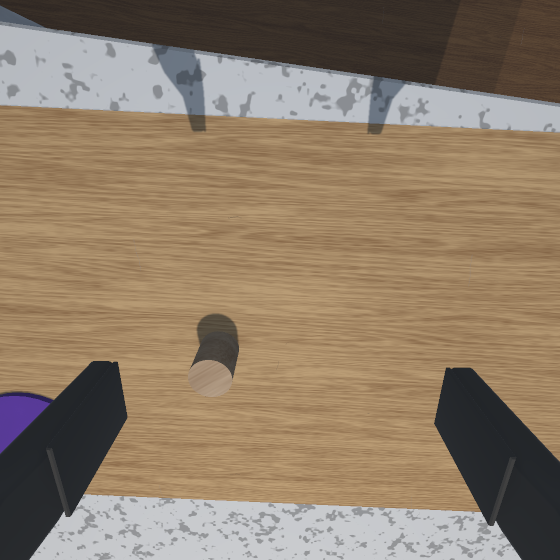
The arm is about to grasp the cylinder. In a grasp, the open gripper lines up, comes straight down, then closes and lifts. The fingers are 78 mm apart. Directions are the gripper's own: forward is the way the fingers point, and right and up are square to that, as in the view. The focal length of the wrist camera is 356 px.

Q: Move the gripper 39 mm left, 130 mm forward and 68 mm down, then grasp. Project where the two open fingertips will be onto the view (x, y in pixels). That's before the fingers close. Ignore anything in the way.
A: (162, 346) and (281, 348)

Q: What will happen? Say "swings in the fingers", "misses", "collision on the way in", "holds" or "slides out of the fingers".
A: holds

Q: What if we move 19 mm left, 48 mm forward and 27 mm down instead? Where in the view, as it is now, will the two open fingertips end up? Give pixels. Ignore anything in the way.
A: (137, 368) and (332, 371)

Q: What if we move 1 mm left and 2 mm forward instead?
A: (121, 384) and (429, 389)

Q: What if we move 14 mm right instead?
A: (181, 391) and (497, 397)

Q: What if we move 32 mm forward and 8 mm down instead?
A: (166, 349) and (396, 353)

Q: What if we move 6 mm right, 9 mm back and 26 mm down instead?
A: (148, 499) and (462, 506)

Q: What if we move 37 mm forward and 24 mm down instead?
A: (175, 379) and (386, 382)
